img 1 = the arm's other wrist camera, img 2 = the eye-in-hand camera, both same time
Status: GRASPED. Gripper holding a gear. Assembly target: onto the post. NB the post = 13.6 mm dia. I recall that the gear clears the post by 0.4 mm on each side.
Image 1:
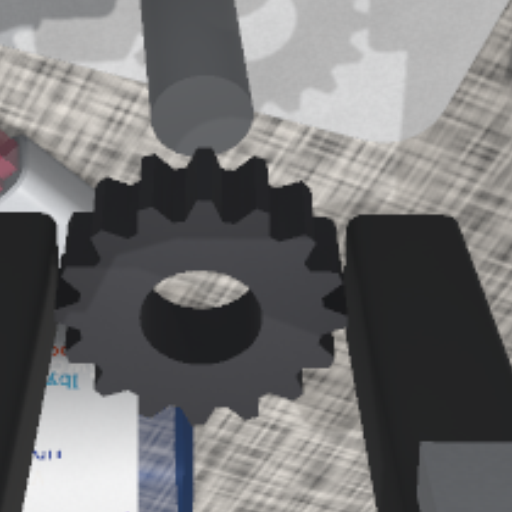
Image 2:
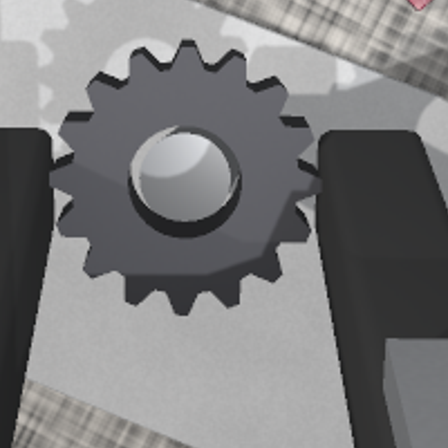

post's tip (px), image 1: x=202, y=117
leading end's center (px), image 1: x=201, y=263
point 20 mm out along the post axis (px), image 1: x=215, y=217
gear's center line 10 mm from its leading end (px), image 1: x=200, y=316
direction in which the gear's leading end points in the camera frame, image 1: [0.01, -0.57, 0.82]
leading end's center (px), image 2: x=185, y=168
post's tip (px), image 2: x=184, y=179
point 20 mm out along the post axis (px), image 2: x=172, y=194
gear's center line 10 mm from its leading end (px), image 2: x=185, y=181
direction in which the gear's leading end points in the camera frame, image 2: [0.01, -0.12, 0.99]
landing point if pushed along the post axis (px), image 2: x=198, y=153
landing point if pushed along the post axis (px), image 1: x=186, y=141
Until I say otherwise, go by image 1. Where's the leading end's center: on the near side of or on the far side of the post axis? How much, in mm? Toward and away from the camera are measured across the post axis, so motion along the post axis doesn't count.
3.7 mm to the far side
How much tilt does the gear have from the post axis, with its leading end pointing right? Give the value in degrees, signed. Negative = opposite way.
4
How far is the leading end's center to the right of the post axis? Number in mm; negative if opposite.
-2.4
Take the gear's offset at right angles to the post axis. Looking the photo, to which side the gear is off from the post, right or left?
Left
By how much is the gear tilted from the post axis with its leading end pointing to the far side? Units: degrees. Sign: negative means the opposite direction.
5
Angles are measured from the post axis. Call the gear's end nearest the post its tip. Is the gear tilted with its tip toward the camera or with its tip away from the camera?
It's tilted 5° with its tip away from the camera.
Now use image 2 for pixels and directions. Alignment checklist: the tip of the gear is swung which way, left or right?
left
